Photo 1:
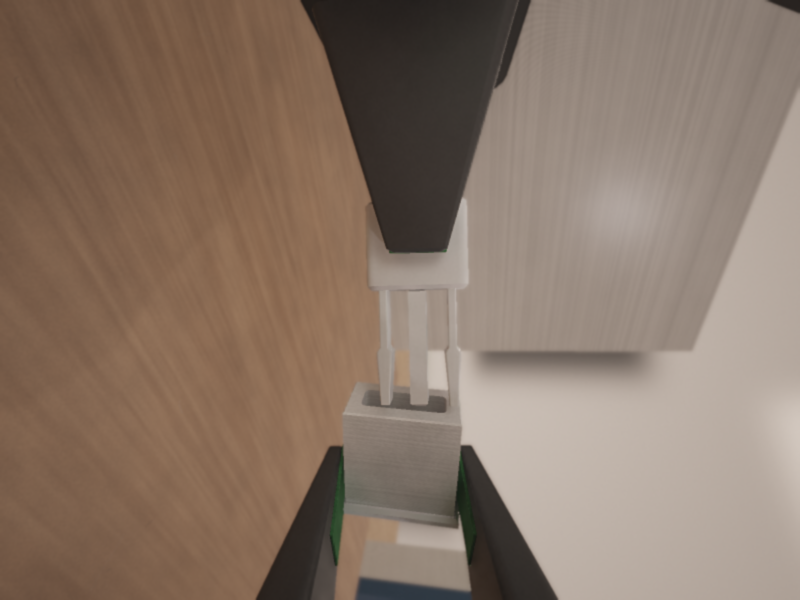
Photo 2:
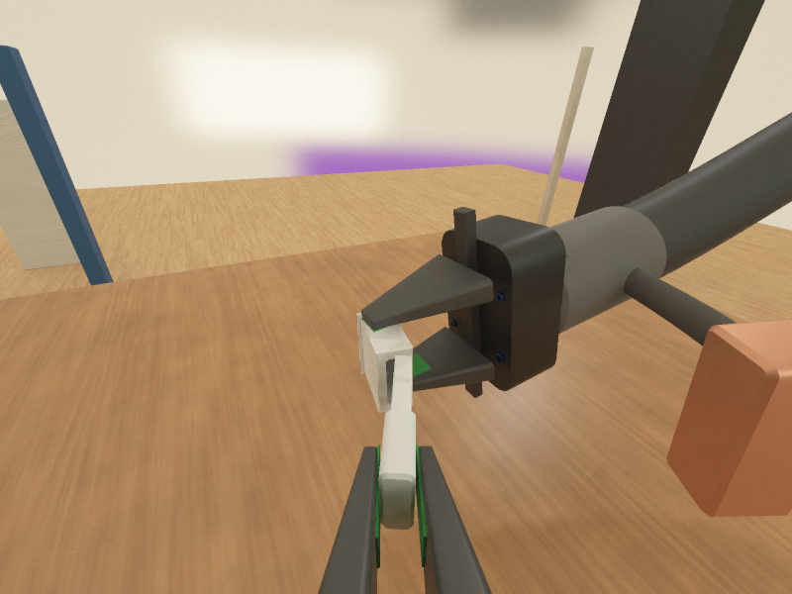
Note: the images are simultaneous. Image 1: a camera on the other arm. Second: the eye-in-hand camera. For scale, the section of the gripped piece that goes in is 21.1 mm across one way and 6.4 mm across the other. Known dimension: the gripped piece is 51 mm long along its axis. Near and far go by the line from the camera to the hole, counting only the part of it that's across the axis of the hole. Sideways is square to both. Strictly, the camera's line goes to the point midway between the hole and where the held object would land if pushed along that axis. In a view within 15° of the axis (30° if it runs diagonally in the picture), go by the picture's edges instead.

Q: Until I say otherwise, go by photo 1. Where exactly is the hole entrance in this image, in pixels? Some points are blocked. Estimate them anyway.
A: [404, 400]
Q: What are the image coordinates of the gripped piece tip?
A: [420, 402]
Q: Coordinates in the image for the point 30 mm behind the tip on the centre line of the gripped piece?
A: [417, 283]
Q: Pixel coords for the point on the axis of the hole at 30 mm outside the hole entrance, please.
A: [407, 292]
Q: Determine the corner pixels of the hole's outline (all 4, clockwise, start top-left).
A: [366, 389], [446, 396], [446, 413], [360, 405]
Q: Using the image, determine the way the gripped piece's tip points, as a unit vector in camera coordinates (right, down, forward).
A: [0.02, 1.00, -0.01]
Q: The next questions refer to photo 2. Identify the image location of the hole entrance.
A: [395, 381]
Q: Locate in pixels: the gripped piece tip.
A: [403, 374]
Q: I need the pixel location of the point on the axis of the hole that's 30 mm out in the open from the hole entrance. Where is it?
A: [421, 438]
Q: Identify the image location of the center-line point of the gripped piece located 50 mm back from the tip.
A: [397, 503]
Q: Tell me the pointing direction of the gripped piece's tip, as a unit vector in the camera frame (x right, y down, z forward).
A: [0.07, -0.50, 0.86]
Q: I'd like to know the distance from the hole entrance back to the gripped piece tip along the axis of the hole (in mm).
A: 1.9 mm
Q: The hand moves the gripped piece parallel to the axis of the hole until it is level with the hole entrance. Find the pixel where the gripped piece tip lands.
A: [401, 371]
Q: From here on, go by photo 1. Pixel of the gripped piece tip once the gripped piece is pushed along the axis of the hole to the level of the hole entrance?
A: [419, 408]
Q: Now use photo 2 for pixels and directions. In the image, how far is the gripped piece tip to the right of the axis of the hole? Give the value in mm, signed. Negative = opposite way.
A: 3.9
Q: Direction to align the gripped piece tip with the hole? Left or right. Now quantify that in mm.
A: Left, 3.9 mm
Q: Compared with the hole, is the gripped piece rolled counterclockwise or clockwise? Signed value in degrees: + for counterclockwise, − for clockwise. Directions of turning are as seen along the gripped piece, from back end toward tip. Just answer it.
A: -0.7
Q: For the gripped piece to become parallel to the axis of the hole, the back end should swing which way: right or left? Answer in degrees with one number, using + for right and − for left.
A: 19.8
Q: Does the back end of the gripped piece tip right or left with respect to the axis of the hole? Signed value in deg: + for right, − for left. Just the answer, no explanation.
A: -19.8
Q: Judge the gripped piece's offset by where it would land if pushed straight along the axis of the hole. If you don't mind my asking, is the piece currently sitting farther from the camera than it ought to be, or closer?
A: closer
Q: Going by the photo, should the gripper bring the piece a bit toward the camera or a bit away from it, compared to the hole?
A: A bit away from the camera, 3.1 mm.
